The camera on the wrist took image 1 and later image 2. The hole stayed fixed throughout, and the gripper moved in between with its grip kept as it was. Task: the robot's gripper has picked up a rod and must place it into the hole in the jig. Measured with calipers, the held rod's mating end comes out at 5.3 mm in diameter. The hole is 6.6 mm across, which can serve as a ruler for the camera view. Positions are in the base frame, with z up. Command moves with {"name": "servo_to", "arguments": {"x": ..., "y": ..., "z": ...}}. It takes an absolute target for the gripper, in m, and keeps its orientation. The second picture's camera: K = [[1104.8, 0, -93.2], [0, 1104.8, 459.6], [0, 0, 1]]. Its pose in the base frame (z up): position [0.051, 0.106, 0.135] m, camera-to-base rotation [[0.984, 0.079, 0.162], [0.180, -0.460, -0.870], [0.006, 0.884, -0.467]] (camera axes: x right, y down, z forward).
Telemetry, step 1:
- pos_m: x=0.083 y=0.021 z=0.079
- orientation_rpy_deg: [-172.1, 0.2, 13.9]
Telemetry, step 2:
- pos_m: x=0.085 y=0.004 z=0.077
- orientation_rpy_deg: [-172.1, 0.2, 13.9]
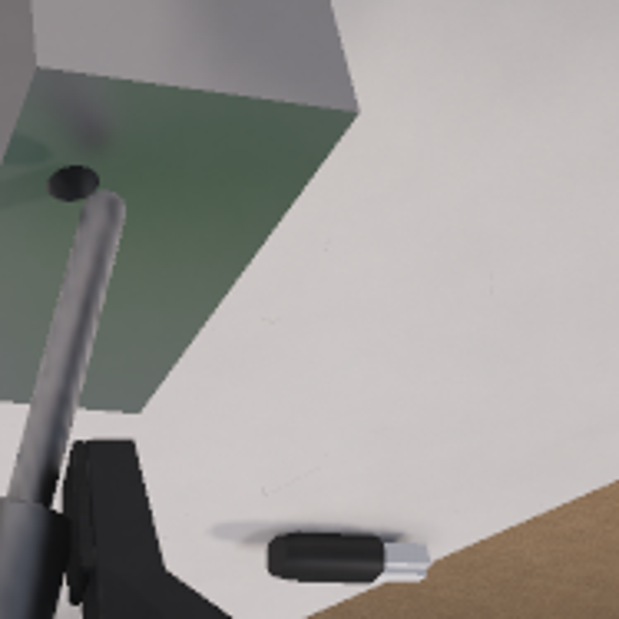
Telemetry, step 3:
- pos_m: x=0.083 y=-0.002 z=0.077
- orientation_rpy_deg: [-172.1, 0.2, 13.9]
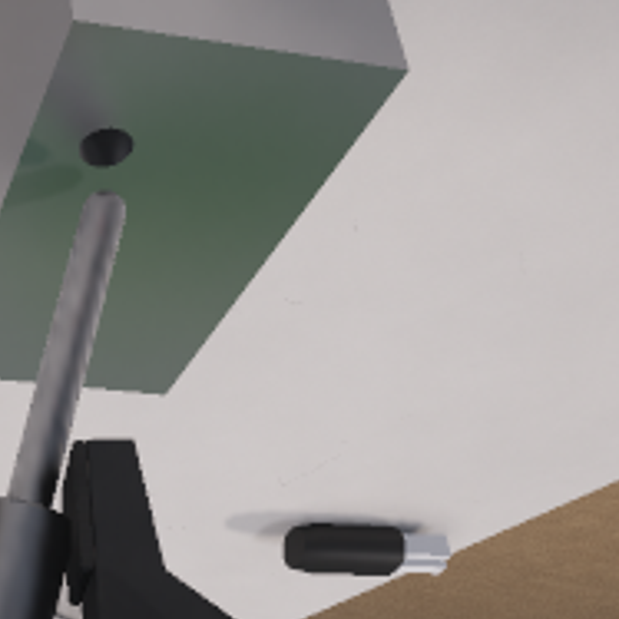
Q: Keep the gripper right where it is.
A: {"name": "servo_to", "arguments": {"x": 0.083, "y": -0.002, "z": 0.077}}
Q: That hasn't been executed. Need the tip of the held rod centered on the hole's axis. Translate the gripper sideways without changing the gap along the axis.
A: {"name": "servo_to", "arguments": {"x": 0.082, "y": 0.001, "z": 0.077}}
